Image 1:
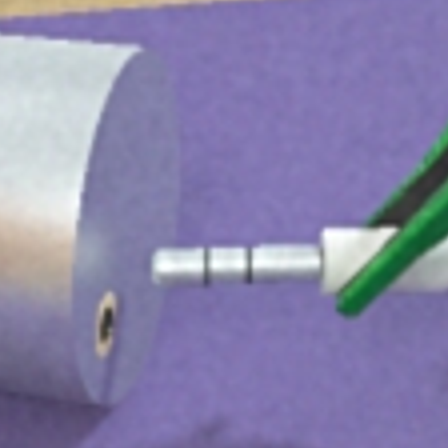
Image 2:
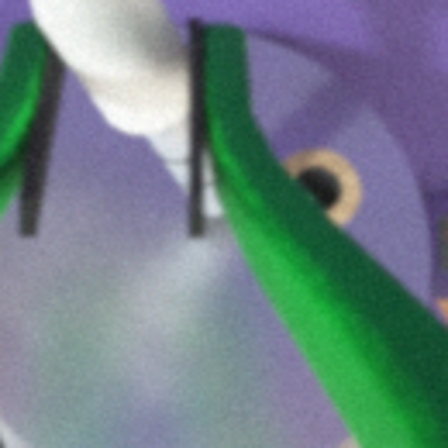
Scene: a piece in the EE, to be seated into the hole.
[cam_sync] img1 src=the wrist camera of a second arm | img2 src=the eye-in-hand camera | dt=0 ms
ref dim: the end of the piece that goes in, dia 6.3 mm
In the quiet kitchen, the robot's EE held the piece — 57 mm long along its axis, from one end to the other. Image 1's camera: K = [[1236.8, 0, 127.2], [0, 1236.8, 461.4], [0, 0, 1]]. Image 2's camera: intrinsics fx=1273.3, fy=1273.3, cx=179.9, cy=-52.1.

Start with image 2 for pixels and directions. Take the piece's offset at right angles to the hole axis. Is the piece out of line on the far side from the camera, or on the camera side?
On the camera side, 4.7 mm.
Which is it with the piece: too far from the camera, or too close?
Too close to the camera, 4.7 mm.
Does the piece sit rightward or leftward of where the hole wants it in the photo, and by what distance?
Leftward, 12.6 mm
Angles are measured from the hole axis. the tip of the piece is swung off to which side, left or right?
right
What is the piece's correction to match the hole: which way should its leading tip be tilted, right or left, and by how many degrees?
Left, 15 degrees
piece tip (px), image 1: (152, 268)
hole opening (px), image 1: (105, 324)
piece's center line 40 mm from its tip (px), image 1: (381, 261)
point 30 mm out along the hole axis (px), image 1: (276, 350)
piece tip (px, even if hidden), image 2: (217, 194)
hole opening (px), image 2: (317, 188)
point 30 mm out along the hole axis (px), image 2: (338, 81)
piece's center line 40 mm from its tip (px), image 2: (120, 40)
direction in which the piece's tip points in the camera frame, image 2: [0.27, 0.54, 0.79]
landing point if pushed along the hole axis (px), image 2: (216, 208)
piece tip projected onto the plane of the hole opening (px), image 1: (127, 265)
